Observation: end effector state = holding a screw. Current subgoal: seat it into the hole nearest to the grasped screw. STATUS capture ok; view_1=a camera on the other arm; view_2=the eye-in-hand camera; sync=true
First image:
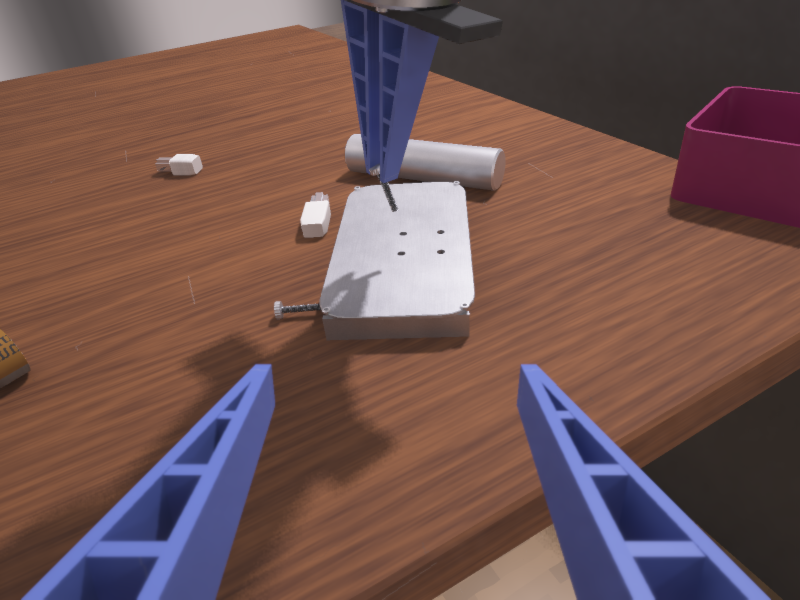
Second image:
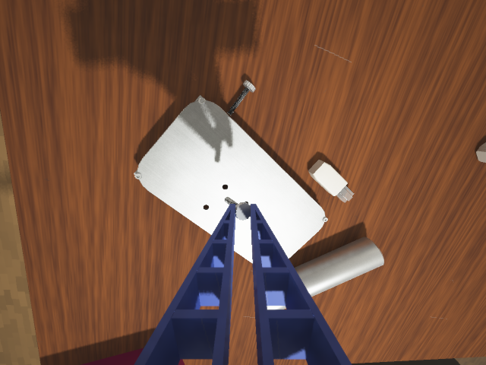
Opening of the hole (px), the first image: (401, 253)
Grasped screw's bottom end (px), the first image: (395, 210)
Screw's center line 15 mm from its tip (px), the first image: (385, 185)
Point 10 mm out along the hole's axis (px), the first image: (400, 238)
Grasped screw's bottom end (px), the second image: (226, 199)
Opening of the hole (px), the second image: (225, 187)
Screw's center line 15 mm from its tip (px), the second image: (236, 206)
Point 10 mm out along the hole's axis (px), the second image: (226, 191)
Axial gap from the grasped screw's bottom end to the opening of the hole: 28 mm
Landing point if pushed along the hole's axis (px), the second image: (224, 184)
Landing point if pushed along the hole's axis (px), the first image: (399, 255)
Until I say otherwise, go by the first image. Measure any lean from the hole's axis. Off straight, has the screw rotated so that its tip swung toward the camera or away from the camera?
Toward the camera
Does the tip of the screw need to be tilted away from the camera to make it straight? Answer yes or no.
yes
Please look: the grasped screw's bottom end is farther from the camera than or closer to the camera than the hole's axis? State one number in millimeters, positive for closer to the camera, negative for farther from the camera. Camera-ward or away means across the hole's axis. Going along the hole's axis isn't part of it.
2
